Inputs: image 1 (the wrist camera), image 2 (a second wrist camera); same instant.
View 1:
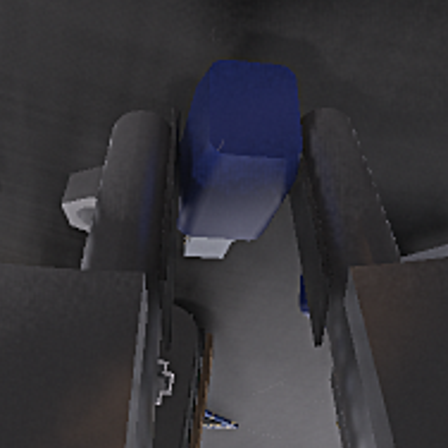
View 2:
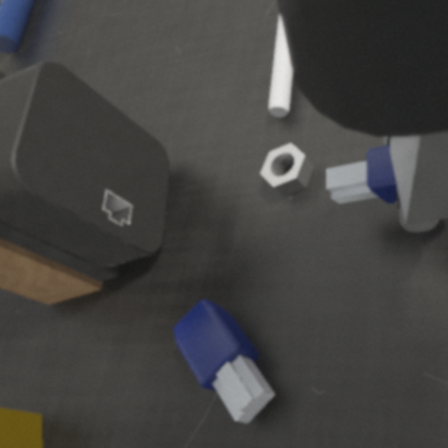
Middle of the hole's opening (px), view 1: [149, 380]
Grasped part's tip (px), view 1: [203, 227]
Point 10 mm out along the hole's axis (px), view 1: [146, 370]
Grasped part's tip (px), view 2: [335, 184]
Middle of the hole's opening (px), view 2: [117, 207]
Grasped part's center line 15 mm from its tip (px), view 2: [377, 177]
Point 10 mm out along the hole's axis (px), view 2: [140, 199]
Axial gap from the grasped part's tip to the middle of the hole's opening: 81 mm
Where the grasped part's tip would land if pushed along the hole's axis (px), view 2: [127, 249]
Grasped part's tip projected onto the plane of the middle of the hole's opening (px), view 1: [204, 364]

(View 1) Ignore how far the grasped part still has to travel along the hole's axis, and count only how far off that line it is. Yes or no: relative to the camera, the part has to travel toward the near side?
Yes

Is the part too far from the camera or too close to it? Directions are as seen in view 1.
Too far from the camera, by 3 mm.

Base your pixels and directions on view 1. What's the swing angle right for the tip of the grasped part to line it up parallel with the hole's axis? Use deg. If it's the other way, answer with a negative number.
9

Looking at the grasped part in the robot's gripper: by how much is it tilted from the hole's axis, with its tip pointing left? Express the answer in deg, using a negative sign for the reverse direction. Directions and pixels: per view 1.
9

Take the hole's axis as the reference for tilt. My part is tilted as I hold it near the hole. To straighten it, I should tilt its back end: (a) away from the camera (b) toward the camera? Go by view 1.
a

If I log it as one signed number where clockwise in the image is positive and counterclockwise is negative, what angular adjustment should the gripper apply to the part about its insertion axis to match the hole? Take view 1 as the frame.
8°
